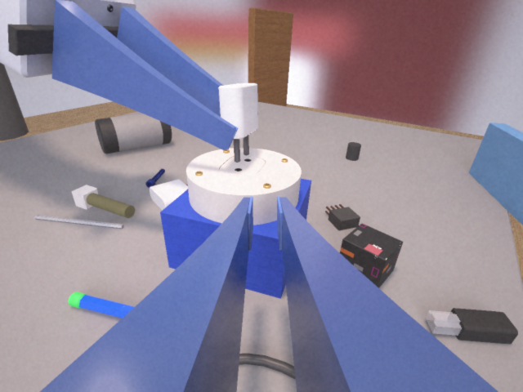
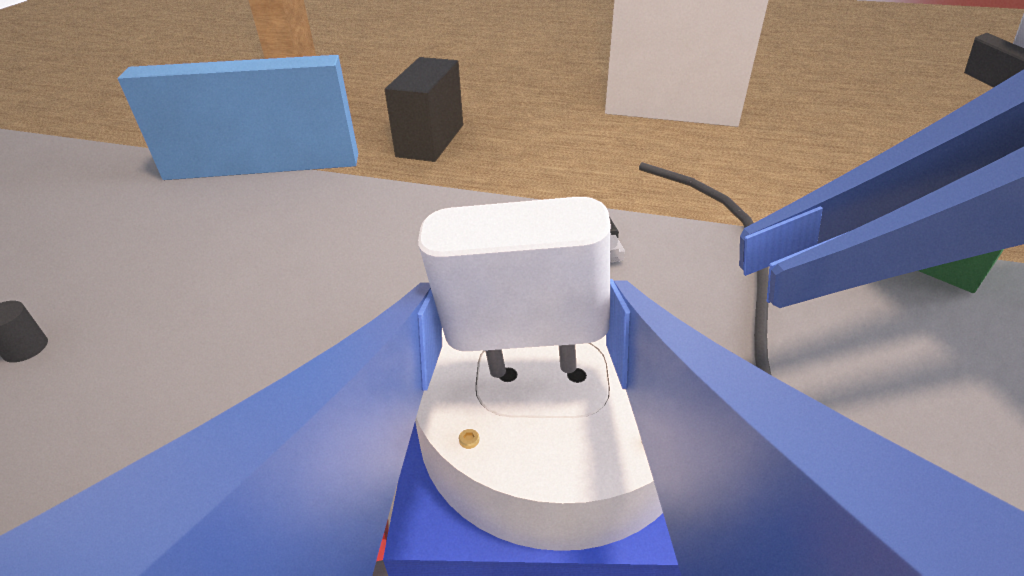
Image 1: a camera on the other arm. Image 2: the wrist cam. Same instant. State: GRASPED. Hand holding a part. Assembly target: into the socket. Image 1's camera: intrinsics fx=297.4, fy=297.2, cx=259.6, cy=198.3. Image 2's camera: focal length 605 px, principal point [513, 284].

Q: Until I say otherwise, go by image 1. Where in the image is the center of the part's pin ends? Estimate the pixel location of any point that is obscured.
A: [242, 158]
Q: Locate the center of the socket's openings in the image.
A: [243, 164]
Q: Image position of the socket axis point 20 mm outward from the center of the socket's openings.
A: [243, 138]
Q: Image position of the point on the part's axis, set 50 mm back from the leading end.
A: [239, 85]
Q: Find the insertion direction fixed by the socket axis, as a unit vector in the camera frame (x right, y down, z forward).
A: [-0.03, 0.87, 0.50]
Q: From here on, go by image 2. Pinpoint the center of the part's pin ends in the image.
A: [533, 370]
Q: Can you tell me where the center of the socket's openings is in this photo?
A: [542, 374]
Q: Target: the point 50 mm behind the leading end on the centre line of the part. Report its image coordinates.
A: [512, 225]
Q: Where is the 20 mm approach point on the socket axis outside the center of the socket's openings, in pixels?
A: [543, 322]
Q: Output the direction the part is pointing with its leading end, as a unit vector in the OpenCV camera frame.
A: [0.11, 0.71, 0.70]
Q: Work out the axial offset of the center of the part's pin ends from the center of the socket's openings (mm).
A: 4 mm
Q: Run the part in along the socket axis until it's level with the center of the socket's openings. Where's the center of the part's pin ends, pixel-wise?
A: [533, 380]
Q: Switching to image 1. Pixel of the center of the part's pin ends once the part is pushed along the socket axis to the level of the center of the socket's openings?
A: [242, 163]
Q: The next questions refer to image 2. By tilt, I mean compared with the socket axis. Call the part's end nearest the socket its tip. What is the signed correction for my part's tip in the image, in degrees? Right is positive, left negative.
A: -5°
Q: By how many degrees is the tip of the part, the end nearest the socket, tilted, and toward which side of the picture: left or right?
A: 5° to the right
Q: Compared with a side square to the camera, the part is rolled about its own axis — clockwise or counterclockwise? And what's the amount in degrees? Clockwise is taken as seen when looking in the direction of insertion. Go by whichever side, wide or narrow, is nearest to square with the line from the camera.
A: Clockwise, 5°
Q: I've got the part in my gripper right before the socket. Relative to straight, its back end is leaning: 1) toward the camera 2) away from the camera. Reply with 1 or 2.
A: 1
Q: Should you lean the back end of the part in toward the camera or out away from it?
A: away
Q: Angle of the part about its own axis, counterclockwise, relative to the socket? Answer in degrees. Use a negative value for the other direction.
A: +1
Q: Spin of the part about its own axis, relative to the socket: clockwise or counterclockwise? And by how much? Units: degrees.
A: Counterclockwise, 1°
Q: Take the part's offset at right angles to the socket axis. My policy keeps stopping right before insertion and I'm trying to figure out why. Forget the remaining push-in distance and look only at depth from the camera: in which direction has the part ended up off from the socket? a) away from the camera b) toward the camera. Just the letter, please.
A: b
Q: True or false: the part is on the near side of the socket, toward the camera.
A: True
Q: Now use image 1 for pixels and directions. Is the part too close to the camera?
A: No.
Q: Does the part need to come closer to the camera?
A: Yes.
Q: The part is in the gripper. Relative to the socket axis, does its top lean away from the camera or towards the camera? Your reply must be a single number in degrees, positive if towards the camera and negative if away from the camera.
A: -6
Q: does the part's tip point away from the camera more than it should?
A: no
